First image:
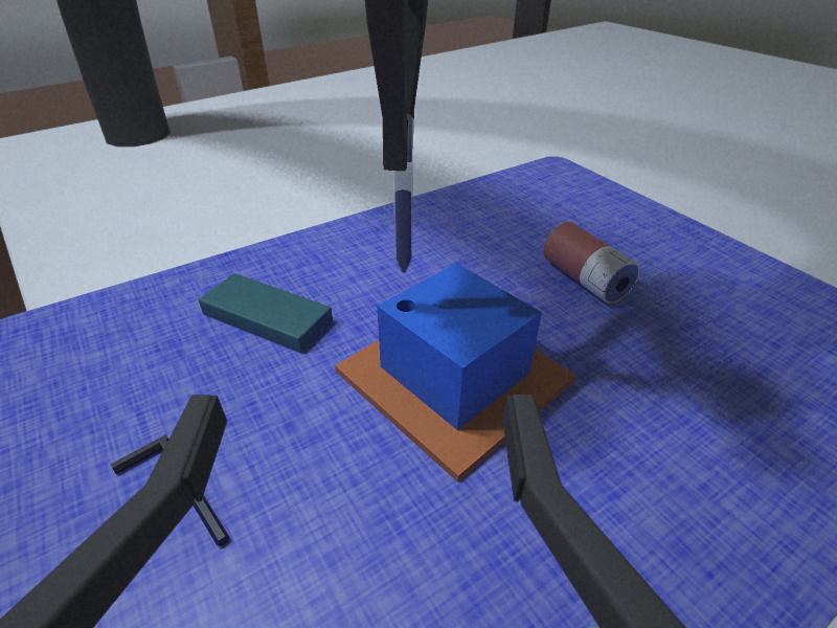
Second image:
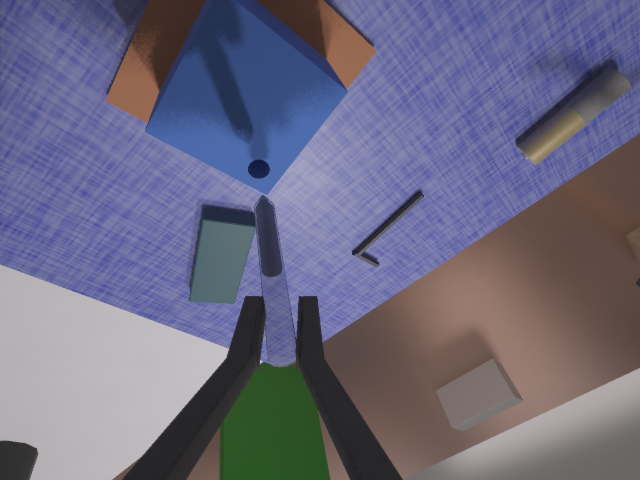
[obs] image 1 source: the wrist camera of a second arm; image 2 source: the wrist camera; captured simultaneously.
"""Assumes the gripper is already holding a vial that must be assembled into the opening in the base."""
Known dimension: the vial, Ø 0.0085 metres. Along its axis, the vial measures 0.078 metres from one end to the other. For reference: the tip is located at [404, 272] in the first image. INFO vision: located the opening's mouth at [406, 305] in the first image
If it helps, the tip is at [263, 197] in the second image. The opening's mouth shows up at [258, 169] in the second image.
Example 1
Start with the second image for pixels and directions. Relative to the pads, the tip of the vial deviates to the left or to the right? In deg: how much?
11° left

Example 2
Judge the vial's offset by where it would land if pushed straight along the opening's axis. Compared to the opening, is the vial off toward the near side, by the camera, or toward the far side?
Toward the far side, 0.8 mm.
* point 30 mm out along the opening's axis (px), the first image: [405, 258]
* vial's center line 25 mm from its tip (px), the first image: [403, 229]
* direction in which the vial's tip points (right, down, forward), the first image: [-0.01, 0.77, 0.64]
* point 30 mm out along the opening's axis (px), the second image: [263, 207]
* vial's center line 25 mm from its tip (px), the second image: [267, 234]
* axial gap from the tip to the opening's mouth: 21.6 mm
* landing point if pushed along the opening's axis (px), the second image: [259, 170]
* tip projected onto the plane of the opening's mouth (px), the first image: [404, 305]
